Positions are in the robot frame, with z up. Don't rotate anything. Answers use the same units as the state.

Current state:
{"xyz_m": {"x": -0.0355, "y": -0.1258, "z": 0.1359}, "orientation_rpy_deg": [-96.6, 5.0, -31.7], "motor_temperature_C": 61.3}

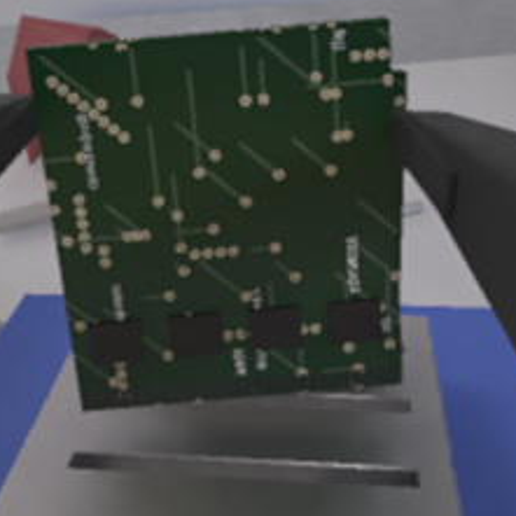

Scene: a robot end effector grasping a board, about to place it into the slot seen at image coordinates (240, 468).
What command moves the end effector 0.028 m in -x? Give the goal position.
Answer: {"x": -0.0635, "y": -0.1258, "z": 0.1359}

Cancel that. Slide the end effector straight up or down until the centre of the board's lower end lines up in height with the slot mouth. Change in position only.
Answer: {"x": 0.0000, "y": 0.0000, "z": -0.0069}
